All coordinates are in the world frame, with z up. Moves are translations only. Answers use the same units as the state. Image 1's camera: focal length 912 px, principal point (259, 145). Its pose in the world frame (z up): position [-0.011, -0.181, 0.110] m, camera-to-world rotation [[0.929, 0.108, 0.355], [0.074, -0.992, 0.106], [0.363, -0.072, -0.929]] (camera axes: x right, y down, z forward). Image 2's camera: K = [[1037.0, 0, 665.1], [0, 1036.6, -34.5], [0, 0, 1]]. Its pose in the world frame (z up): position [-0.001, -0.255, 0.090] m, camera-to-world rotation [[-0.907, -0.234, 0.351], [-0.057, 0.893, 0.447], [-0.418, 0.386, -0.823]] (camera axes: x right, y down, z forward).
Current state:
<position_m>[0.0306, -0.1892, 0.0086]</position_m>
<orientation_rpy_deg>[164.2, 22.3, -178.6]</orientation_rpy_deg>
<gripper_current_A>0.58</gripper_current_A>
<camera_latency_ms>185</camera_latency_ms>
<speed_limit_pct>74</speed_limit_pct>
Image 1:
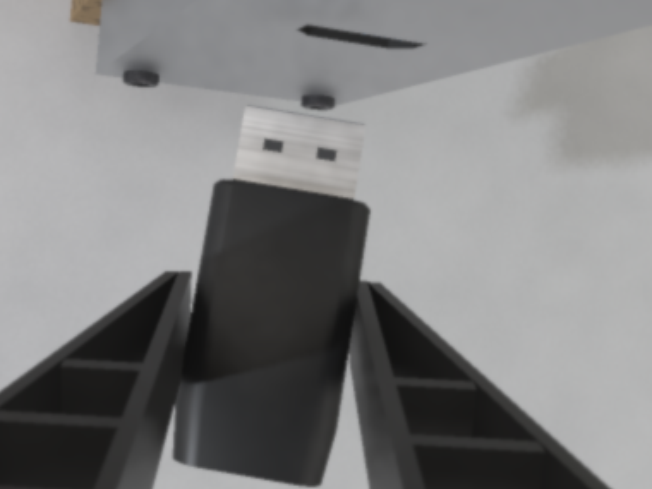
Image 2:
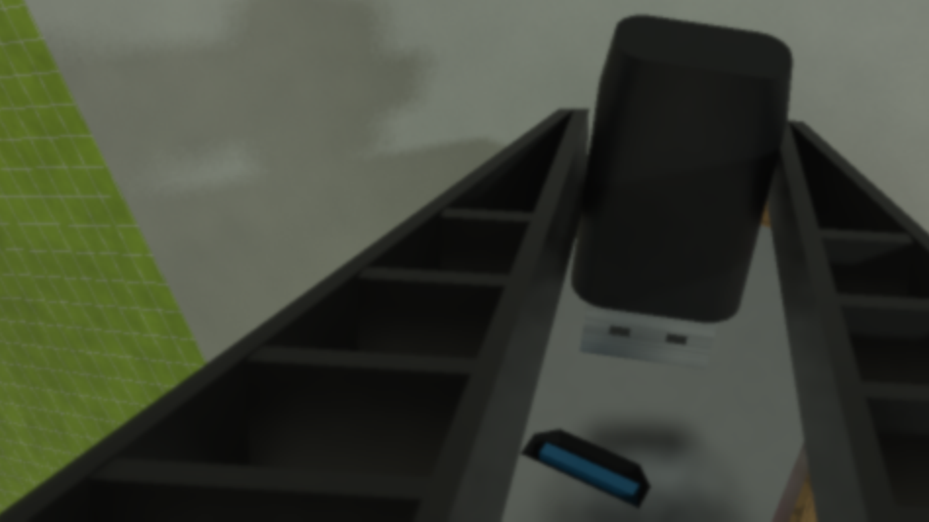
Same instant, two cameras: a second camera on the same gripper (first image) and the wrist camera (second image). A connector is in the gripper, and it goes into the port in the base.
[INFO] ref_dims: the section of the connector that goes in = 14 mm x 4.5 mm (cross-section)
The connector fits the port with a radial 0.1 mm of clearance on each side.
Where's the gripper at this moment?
[0.0306, -0.1892, 0.0086]
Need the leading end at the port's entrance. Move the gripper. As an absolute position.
[0.0316, -0.1816, 0.0192]
